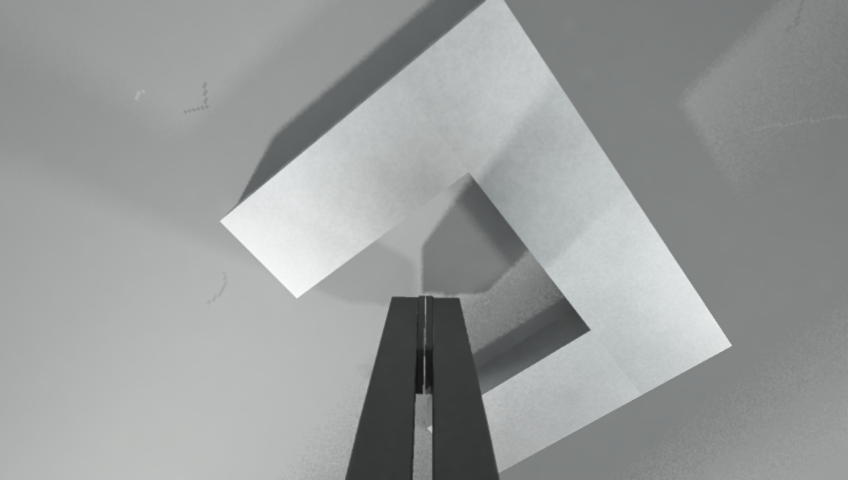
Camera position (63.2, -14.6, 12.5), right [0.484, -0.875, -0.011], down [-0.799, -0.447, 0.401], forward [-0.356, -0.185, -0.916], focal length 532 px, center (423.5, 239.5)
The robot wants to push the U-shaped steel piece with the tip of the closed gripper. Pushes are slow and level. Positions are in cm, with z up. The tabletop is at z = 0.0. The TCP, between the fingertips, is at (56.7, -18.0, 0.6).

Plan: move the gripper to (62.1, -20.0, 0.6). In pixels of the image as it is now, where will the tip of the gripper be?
(613, 177)

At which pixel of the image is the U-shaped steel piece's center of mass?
(507, 260)

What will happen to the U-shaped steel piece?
It slides along with almost no turn.

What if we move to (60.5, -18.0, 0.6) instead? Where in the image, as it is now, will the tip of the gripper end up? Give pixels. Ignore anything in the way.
(503, 195)

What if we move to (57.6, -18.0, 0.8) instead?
(443, 292)

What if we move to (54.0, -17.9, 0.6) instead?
(372, 387)

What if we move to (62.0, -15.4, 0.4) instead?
(437, 77)

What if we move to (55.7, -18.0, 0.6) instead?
(406, 345)
